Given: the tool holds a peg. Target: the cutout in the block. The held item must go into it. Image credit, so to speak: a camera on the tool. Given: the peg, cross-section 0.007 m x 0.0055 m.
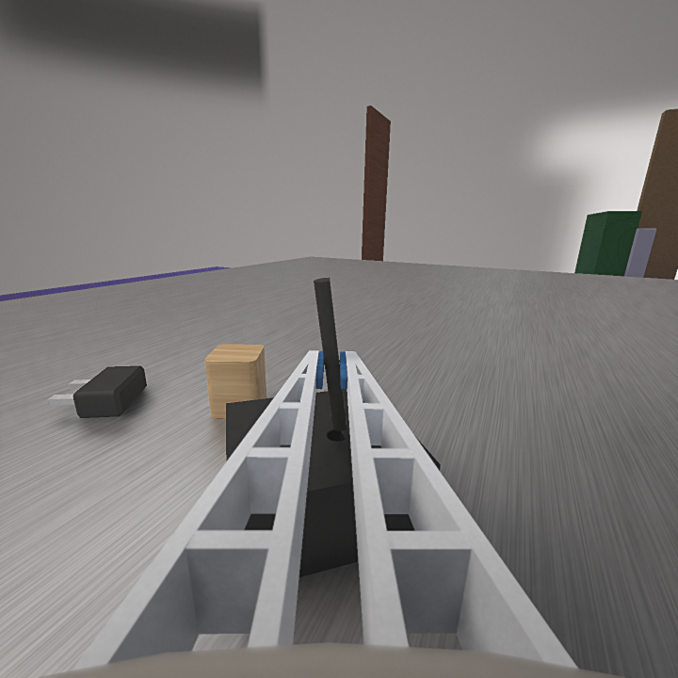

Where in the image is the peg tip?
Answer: [341, 425]
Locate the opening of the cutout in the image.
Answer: [337, 435]
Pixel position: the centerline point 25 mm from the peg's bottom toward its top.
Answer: [334, 368]
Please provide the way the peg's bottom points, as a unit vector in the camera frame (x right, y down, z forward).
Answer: [0.11, 0.93, 0.35]
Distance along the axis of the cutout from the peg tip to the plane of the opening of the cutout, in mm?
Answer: 3.9 mm
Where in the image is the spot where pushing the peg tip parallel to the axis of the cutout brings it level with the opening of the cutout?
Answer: [341, 434]
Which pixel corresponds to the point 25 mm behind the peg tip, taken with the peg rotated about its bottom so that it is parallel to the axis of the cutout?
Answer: [342, 367]
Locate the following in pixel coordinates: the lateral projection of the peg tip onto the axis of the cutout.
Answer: [337, 426]
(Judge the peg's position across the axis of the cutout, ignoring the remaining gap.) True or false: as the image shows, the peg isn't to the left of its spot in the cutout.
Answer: True
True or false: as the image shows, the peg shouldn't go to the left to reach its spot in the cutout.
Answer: False
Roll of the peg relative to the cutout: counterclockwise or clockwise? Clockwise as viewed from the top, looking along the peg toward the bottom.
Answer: Clockwise
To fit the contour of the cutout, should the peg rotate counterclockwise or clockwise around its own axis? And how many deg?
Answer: Counterclockwise, 16 degrees
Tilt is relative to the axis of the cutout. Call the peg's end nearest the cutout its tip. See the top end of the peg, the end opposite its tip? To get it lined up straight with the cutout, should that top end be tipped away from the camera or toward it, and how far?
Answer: Away from the camera, 3 degrees.
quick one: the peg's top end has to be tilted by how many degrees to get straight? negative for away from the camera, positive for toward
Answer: -3°
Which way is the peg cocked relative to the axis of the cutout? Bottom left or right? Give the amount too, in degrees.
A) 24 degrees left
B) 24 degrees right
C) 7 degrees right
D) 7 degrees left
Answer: C
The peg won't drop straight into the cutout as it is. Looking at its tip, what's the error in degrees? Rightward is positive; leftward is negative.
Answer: +7°
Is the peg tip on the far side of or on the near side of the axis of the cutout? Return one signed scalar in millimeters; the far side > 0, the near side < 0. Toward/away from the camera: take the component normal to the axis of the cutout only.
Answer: 0.5
